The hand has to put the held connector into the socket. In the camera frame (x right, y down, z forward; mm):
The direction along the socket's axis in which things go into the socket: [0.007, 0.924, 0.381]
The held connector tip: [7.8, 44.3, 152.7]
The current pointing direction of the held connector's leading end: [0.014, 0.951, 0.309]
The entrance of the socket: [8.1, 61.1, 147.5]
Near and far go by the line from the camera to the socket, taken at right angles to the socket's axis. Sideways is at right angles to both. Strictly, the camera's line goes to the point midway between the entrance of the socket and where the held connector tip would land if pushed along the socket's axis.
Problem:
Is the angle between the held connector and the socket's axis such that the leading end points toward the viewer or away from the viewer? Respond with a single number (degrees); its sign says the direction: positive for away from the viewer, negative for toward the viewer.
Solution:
-4
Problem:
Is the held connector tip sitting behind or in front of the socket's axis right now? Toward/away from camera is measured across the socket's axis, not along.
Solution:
Behind
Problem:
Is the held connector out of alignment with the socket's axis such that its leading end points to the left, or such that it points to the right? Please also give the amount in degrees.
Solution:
Right, 1°
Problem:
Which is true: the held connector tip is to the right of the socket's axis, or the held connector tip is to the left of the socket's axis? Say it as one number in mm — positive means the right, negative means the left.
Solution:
-0.8
